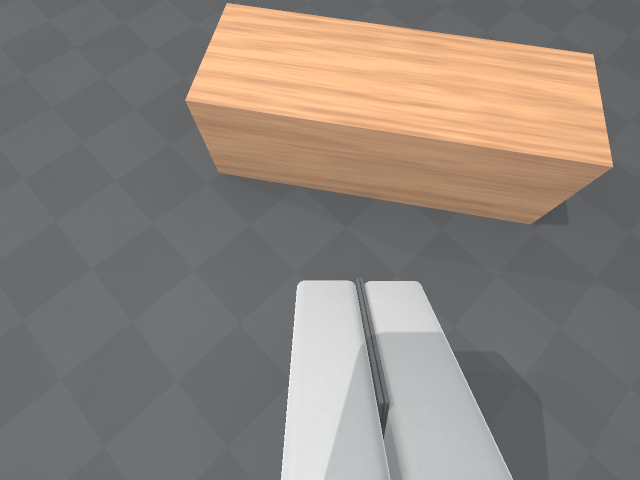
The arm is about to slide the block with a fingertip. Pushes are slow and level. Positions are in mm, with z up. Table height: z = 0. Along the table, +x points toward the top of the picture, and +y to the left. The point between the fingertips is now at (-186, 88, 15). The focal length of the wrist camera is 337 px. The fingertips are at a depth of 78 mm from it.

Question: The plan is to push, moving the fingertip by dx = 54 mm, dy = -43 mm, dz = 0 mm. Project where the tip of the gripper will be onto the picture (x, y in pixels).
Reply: (496, 122)

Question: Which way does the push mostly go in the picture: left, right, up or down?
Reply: up

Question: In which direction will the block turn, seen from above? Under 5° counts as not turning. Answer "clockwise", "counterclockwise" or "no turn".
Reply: counterclockwise
